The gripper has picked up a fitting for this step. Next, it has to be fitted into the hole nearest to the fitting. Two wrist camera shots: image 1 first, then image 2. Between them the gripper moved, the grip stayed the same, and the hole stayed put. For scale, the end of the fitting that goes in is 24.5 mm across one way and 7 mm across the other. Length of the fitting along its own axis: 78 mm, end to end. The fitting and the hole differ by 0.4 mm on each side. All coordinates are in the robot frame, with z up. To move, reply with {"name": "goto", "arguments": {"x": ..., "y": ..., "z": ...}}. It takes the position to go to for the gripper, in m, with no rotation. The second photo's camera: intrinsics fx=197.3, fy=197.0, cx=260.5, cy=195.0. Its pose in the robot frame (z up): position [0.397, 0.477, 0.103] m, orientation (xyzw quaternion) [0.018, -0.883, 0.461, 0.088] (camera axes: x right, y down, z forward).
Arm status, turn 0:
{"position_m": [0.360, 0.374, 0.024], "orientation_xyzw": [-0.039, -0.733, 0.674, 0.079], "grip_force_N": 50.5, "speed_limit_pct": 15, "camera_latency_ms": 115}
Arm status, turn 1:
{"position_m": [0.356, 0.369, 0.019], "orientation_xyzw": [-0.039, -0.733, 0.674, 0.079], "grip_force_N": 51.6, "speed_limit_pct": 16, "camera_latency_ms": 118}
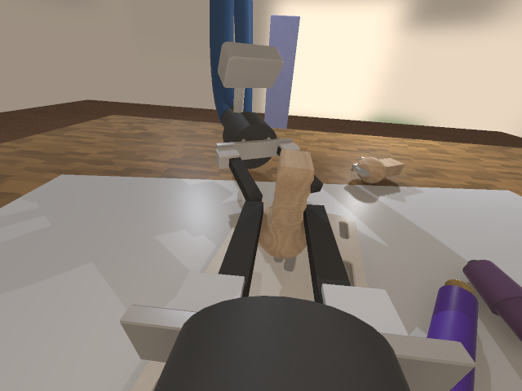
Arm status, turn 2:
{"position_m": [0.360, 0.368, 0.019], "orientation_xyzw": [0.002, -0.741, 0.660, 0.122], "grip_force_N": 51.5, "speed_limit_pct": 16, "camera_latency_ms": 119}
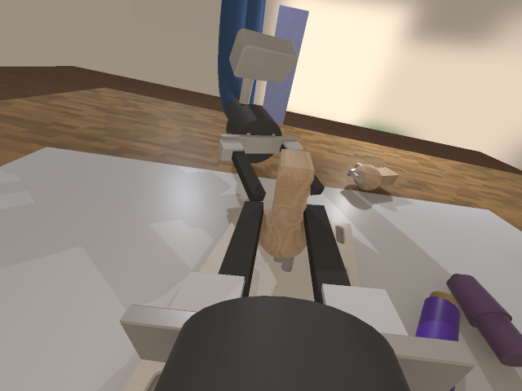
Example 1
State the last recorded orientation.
[0.002, -0.741, 0.660, 0.122]
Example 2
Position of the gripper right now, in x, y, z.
[0.360, 0.368, 0.019]
